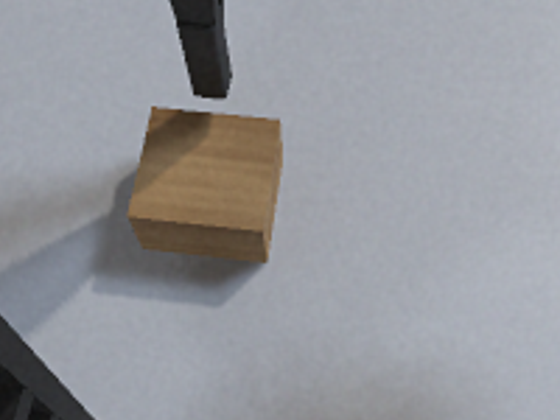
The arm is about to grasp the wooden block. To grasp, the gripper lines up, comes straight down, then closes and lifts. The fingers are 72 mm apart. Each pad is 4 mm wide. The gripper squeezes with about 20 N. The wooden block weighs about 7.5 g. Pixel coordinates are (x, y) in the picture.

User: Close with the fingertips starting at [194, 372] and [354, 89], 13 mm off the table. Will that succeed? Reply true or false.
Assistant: false
